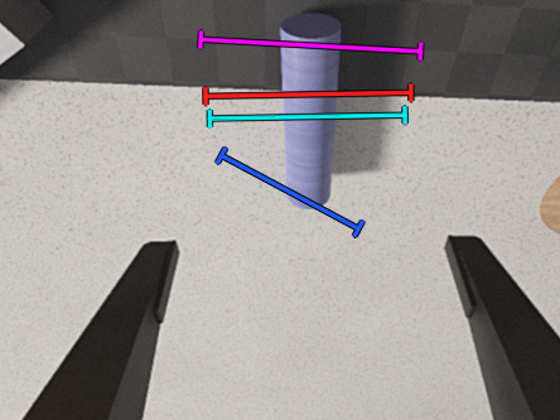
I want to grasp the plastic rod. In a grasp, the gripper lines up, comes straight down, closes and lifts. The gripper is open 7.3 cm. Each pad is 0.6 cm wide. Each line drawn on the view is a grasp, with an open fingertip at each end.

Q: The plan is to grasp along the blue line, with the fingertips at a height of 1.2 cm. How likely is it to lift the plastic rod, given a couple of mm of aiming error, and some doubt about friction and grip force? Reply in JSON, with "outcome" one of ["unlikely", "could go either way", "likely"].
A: {"outcome": "unlikely"}
